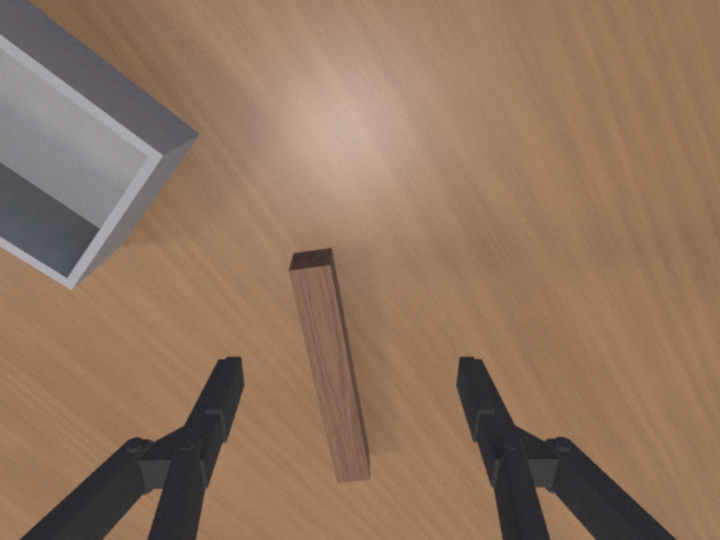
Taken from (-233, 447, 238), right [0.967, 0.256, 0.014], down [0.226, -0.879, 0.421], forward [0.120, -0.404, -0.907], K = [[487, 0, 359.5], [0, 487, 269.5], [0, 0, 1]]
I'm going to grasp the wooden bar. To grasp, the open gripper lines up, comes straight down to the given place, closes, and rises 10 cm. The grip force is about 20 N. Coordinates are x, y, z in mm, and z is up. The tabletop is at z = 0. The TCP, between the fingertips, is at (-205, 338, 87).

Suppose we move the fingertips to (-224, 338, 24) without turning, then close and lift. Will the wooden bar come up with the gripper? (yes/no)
no

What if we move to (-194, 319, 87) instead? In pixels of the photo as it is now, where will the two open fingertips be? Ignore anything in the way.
(263, 416) and (466, 415)

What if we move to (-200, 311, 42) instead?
(263, 362) and (430, 362)

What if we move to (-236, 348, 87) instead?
(163, 332) and (387, 332)

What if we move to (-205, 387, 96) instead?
(261, 268) and (513, 270)

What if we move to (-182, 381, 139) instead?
(321, 382) and (641, 382)

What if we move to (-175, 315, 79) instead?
(309, 419) and (502, 419)

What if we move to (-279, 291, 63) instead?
(71, 390) and (254, 390)
